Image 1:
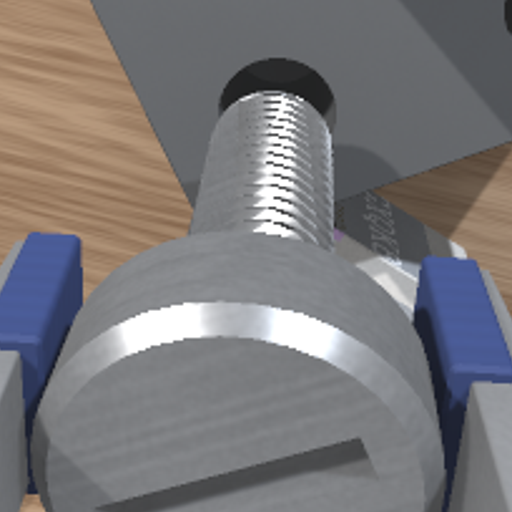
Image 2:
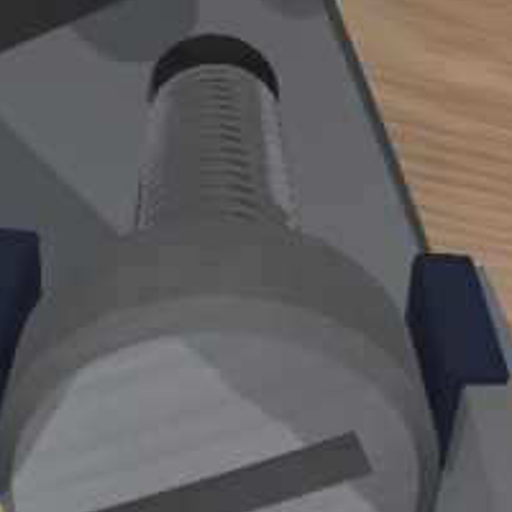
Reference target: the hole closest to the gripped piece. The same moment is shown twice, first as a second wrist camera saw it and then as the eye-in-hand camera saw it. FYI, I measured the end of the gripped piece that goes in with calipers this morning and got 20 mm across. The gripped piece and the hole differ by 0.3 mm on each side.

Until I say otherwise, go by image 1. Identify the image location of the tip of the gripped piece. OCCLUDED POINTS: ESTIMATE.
(271, 145)
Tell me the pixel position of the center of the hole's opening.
(276, 114)
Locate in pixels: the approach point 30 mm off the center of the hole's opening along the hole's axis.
(273, 191)
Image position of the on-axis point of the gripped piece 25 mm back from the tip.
(263, 217)
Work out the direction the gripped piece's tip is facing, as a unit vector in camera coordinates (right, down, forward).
[0.11, -0.42, 0.90]
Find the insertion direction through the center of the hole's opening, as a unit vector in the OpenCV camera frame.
[0.08, -0.42, 0.90]
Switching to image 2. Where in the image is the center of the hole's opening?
(213, 96)
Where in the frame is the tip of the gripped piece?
(215, 123)
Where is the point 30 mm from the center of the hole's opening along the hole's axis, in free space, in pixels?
(207, 181)
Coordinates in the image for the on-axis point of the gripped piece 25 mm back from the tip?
(215, 203)
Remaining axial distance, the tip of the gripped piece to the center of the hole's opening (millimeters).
12.1 mm
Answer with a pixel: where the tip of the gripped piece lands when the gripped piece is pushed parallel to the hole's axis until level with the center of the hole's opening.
(217, 93)
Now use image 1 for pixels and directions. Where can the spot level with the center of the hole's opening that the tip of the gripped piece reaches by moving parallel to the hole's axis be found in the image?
(273, 117)
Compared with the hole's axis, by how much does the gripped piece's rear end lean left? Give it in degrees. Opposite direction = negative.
+1.5
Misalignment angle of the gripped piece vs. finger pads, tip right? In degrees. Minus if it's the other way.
+2.2
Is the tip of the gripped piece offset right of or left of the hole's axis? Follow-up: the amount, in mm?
0.6 mm left
